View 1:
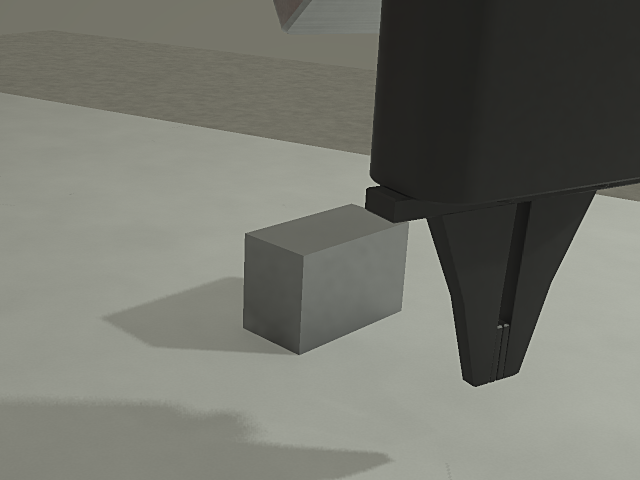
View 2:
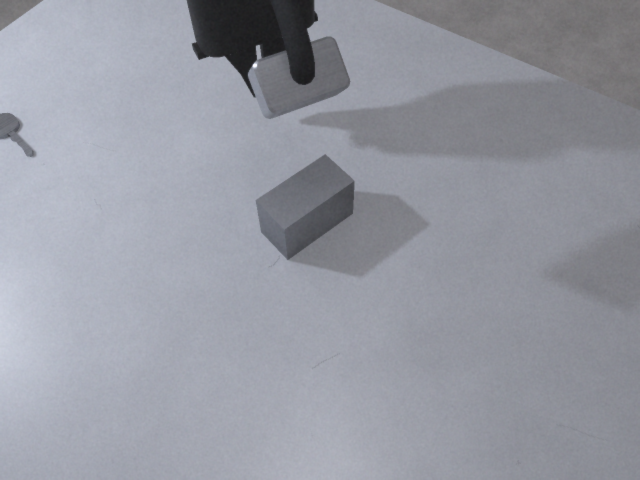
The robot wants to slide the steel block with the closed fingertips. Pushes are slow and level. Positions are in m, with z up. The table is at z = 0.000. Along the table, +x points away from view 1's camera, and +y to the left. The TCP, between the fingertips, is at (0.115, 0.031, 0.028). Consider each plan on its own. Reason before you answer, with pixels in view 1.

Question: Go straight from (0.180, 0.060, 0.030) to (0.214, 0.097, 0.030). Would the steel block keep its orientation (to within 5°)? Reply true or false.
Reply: Center of mass: (327, 274)
Path: (376, 283) to (278, 245)
Looking along the push, its line passes 0.012 m left of the center of mass.
Pushing on the left turns it clockwise.
Answer: false

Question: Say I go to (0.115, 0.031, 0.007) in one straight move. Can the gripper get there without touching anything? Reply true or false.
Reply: Path of the gripper's tip: (490, 378) to (482, 443)
Height above the table: 0.028 m to 0.007 m
Nothing is in the way.
Answer: true

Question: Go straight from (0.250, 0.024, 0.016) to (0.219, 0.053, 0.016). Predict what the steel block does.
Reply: Center of mass: (327, 274)
Path: (445, 255) to (384, 279)
Looking along the push, its line passes 0.013 m left of the center of mass.
Pushing on the left turns it clockwise.
Answer: It slides, and turns clockwise by about 15° (seen from above).

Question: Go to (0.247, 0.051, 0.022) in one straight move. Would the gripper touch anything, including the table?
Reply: Path of the gripper's tip: (490, 378) to (387, 241)
Height above the table: 0.028 m to 0.022 m
After 0.101 m, a finger hits the steel block at (379, 231).
Answer: Yes.

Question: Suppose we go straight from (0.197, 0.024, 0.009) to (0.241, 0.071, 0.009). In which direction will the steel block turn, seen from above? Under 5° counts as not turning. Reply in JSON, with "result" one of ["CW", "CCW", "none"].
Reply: Center of mass: (327, 274)
Path: (465, 319) to (340, 271)
Looking along the push, its line passes 0.026 m right of the center of mass.
Pushing on the right turns it counterclockwise.
Answer: {"result": "CCW"}
